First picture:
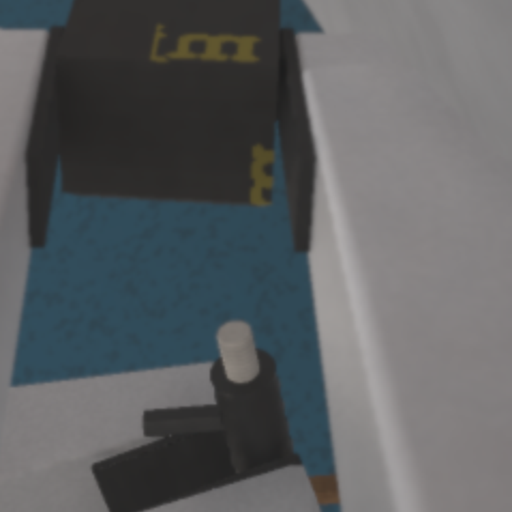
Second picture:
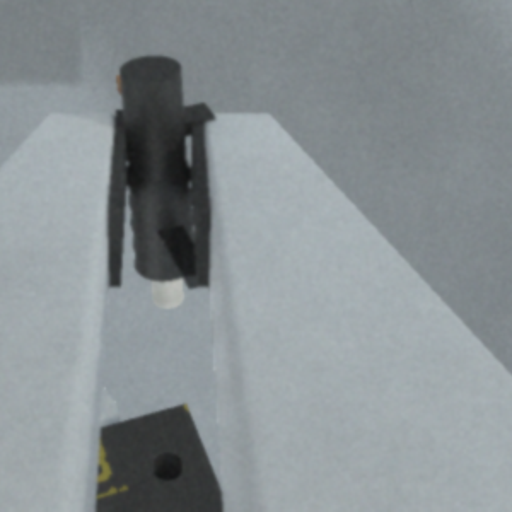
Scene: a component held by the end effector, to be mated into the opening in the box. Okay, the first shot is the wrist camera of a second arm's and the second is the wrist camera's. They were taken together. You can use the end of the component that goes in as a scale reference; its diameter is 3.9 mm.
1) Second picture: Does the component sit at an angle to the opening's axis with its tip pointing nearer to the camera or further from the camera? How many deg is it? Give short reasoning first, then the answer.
If it were straight, the component would be seen about 40° from end-on
It's seen about 51° from end-on
Its tail end leans 51 - 40 = 11° further from the camera, so its tip points nearer to the camera
So: Nearer, 11 deg

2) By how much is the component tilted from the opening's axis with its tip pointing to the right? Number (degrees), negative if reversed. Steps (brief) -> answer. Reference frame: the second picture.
Tip at (168, 299)
30 mm back along its center line: (151, 89)
If it were straight, that would be at (169, 119)
The difference has a component of 18.4 px to the left
At about 9.05 px/mm, that's 18.4 / 9.05 = 2.0 mm
Its tail end leans asin(2.0 / 30) = 4° that way, so its tip points to the right
So: 4

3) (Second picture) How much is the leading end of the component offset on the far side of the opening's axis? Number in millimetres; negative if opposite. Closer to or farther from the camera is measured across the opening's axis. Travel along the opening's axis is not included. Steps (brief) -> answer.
The second picture: tip at (168, 299), opening at (167, 466)
The first picture: tip at (233, 332), opening at (179, 134)
Let g be the gap along the axis, d the offset away from the second picture's camera, and s the offset to the right in the second picture
s ≈ -0.1 mm
In the second picture it looks 19.9 mm out along the axis: 0.52 g + 0.85 d = 19.9
In the first picture it looks 22.1 mm out along the axis: 0.84 g - 0.14 d - 0.53 s = 22.1
Solving: g = 27.4 mm, d = 6.7 mm
So: 6.7
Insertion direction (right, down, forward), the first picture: [-0.01, -0.87, -0.50]
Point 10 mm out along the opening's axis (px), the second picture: (167, 424)
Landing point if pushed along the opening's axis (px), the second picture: (167, 424)
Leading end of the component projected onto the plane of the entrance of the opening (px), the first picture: (241, 127)

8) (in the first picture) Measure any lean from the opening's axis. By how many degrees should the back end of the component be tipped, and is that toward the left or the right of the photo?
12°, toward the left.

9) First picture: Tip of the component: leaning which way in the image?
Left

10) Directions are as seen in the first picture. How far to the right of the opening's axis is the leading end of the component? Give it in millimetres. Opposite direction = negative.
6.4
